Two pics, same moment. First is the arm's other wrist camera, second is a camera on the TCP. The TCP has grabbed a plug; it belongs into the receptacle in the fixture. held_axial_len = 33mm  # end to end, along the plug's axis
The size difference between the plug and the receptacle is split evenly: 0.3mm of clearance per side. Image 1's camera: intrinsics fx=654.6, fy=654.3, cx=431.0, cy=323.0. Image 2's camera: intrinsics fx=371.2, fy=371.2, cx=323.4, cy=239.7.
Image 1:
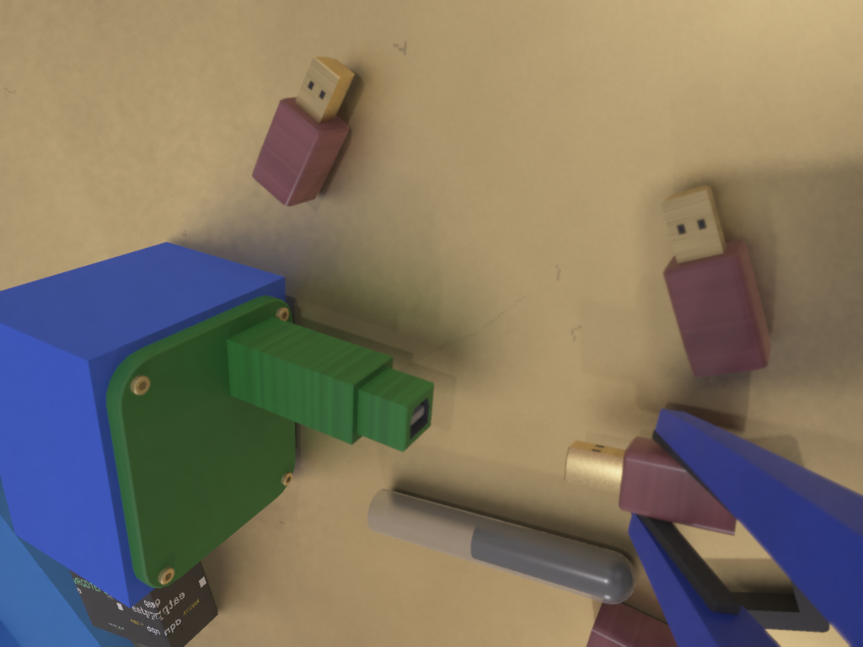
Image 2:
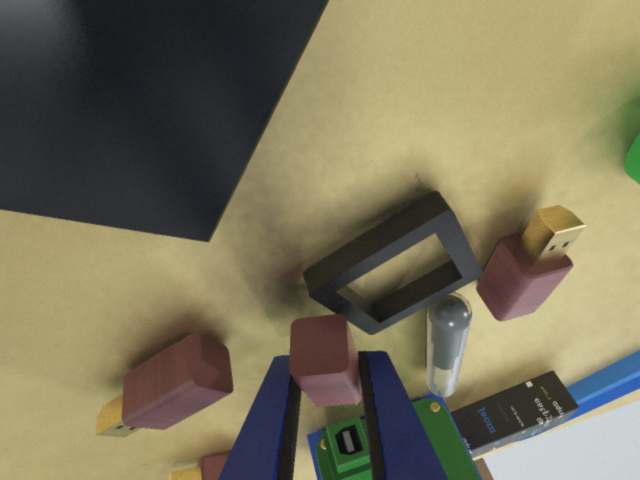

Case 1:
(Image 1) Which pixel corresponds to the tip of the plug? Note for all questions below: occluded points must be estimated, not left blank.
[570, 459]
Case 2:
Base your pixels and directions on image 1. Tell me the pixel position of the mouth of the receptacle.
[419, 417]
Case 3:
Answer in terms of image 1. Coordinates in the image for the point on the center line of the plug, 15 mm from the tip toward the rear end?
[641, 474]
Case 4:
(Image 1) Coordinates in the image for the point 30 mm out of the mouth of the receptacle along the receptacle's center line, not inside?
[541, 462]
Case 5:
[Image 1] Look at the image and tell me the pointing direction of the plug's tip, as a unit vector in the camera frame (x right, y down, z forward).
[-0.89, -0.12, 0.44]
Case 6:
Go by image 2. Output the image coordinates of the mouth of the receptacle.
[348, 440]
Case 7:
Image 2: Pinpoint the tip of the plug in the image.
[343, 393]
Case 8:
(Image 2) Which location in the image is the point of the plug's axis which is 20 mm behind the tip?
[330, 367]
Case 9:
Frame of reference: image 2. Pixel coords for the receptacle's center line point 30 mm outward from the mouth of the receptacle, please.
[348, 416]
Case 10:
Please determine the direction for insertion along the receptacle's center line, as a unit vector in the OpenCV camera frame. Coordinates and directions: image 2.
[0.05, 0.64, 0.77]
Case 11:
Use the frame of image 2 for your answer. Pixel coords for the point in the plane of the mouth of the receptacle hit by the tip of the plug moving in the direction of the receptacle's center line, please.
[344, 425]
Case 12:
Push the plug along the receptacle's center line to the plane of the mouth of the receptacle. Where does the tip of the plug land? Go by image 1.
[430, 408]
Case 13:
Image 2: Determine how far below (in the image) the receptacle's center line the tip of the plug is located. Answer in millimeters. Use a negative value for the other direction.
-5
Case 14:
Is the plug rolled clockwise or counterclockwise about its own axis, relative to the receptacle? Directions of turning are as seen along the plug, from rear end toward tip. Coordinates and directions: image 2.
clockwise
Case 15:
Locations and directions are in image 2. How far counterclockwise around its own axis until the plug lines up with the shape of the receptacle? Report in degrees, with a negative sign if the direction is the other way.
14.9
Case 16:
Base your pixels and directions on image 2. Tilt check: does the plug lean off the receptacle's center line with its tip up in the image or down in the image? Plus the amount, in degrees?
0.4 degrees up
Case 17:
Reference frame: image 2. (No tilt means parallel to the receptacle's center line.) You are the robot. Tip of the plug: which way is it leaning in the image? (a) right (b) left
a
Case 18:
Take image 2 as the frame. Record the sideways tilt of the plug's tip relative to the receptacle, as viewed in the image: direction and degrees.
Right, 8.4°
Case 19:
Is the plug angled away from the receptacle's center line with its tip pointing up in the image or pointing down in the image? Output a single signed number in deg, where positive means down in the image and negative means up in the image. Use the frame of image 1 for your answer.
7.8
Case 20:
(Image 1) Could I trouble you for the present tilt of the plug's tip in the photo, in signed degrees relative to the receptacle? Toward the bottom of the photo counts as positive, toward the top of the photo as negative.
+7.8°
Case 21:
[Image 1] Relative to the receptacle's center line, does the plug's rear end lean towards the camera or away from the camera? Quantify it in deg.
3.2 degrees towards
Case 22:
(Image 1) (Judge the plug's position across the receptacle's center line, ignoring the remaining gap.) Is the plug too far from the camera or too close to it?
Too far from the camera, by 4 mm.
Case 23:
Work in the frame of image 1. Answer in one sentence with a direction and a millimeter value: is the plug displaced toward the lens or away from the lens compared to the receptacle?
It is displaced 4 mm away from the lens.
